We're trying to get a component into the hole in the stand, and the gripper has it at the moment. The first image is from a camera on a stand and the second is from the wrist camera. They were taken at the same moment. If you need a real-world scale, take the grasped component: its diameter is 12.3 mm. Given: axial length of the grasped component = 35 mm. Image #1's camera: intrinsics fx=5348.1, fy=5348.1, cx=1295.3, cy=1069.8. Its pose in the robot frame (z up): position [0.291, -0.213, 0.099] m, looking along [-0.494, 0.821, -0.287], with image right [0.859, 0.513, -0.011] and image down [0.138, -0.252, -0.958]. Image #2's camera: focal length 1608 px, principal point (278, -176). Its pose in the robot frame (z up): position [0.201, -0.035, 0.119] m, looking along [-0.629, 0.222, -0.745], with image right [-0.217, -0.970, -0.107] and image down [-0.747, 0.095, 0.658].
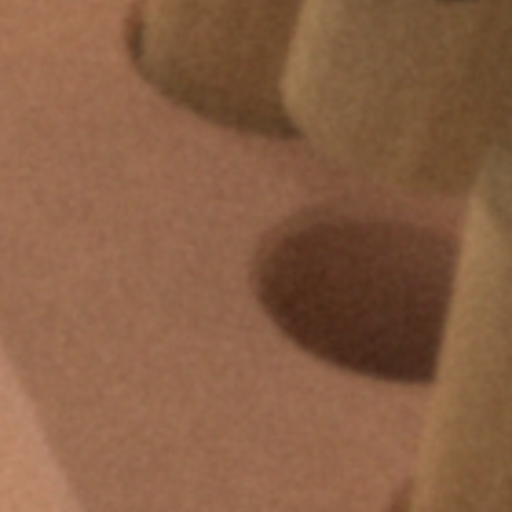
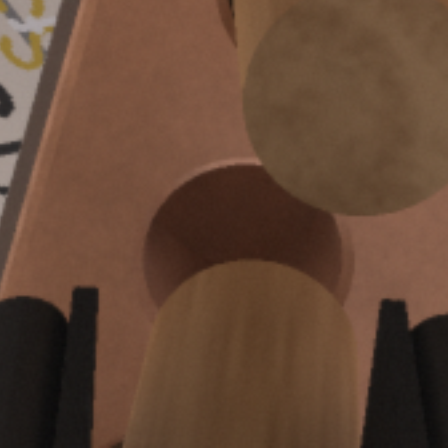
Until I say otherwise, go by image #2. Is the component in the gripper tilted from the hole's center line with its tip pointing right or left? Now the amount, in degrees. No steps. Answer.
right, 6°
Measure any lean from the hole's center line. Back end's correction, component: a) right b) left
a
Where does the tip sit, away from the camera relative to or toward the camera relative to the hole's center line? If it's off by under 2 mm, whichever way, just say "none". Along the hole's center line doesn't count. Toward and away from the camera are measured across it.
none
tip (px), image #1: (408, 116)
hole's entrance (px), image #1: (394, 290)
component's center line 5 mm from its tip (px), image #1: (432, 31)
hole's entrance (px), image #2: (243, 263)
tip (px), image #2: (252, 358)
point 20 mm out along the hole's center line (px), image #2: (255, 435)
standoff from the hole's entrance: 10.1 mm
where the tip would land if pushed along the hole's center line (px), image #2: (246, 279)
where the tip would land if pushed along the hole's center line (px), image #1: (377, 278)
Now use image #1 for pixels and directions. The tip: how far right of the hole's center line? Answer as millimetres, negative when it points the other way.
-0.9
